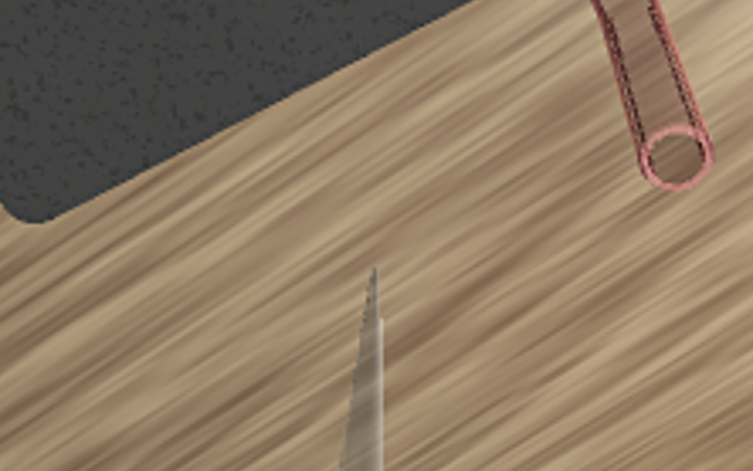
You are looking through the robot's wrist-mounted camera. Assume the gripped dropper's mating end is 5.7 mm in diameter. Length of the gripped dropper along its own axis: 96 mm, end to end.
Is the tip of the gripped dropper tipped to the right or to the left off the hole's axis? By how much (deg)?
right, 1.4°

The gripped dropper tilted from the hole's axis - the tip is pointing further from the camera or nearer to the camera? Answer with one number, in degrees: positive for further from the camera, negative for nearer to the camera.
-0.7

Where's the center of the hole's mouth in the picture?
(676, 158)

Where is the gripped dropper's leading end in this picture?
(375, 271)

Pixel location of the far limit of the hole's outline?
(679, 183)

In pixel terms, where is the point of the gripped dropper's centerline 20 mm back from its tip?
(367, 374)

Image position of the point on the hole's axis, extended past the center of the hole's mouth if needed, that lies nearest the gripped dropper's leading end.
(710, 263)

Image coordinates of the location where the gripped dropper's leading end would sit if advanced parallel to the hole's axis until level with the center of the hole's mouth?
(380, 165)

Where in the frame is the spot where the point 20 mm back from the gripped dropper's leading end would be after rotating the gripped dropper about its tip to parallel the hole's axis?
(371, 372)
